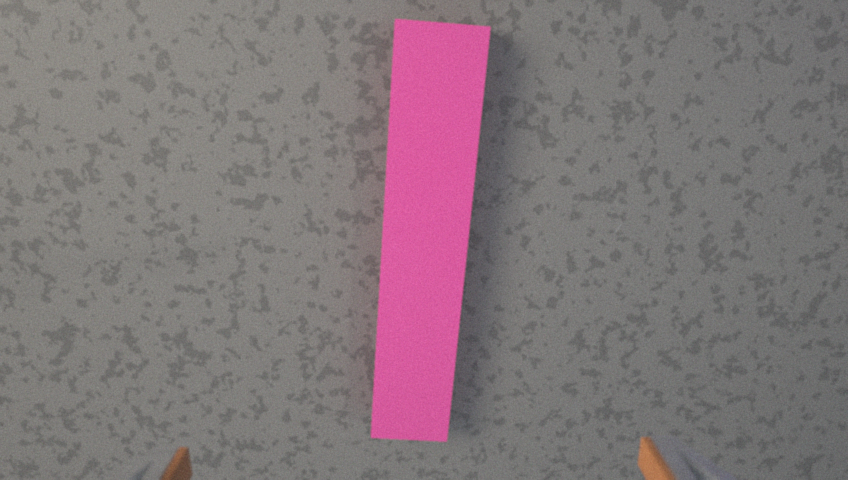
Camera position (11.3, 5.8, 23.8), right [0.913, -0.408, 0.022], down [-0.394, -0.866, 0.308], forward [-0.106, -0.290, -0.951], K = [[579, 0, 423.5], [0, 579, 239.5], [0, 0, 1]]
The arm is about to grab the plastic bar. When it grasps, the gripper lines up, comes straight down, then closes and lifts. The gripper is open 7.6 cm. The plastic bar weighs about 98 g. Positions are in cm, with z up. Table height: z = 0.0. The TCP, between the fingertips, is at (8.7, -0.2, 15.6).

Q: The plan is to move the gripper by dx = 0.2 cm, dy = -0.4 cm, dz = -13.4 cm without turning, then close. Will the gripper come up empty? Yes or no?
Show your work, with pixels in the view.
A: Open fingertips: (325, 235) and (519, 232)
Their height above the table: 2.2 cm
Way in: clear.
Between the pads: nothing. They close 0.4 cm short of it.
Answer: Yes

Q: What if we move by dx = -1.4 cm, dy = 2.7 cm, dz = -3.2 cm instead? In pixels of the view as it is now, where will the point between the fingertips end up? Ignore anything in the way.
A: (301, 282)

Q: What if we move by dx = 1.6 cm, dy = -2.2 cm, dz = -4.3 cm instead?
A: (510, 383)

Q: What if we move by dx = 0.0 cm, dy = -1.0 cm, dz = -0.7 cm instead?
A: (438, 472)

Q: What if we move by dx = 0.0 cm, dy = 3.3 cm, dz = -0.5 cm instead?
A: (332, 279)

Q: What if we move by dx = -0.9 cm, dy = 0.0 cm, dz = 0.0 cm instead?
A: (368, 473)

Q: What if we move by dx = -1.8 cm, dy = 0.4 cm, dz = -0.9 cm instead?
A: (316, 439)

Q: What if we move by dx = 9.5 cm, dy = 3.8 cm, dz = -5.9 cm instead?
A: (723, 14)
